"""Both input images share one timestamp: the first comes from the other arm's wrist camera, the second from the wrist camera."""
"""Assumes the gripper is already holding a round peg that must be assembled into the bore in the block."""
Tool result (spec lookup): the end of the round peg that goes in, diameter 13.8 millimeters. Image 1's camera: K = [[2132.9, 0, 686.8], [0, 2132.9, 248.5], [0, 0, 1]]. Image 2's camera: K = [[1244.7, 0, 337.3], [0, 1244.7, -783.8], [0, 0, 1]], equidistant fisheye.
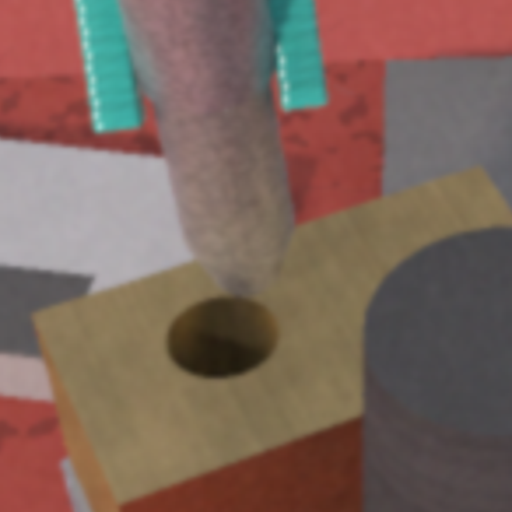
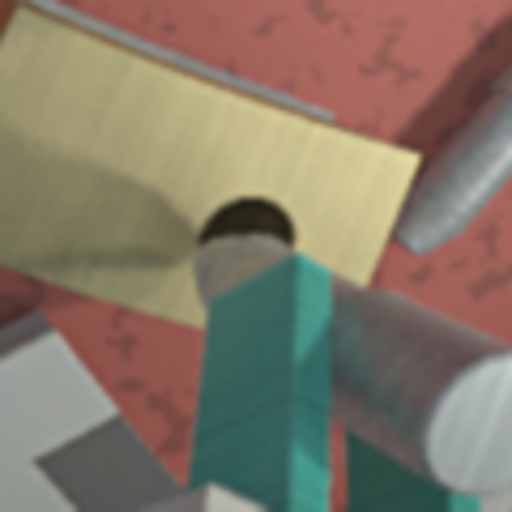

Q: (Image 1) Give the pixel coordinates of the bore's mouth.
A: (222, 336)
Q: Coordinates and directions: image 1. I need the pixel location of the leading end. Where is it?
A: (247, 272)
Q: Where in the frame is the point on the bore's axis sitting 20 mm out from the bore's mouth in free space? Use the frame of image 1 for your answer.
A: (203, 224)
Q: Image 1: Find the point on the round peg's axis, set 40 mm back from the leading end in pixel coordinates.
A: (200, 35)
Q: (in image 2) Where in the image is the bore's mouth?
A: (247, 241)
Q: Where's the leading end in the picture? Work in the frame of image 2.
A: (222, 265)
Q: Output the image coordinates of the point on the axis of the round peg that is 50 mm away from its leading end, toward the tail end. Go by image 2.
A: (437, 394)
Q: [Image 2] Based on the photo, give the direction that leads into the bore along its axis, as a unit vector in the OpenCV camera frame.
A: [-0.44, 0.43, 0.79]
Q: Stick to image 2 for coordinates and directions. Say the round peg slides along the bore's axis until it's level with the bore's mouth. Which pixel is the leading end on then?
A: (204, 251)
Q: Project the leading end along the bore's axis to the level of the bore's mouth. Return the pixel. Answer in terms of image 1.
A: (253, 306)
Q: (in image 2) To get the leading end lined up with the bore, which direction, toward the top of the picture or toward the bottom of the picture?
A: Up
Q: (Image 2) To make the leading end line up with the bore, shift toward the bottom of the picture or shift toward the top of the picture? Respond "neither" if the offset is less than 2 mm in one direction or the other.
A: neither
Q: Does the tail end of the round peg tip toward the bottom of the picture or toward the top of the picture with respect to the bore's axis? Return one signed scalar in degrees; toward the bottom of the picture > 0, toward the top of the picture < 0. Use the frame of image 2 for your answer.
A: -1
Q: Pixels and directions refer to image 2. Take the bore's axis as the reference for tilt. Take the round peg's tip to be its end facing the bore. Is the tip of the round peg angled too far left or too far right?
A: Too far left
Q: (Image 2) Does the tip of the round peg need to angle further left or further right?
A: Further right
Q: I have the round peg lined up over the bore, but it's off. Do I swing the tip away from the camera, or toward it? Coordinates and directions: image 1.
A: Toward the camera.
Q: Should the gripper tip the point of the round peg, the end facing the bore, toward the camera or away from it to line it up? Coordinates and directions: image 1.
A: Toward the camera
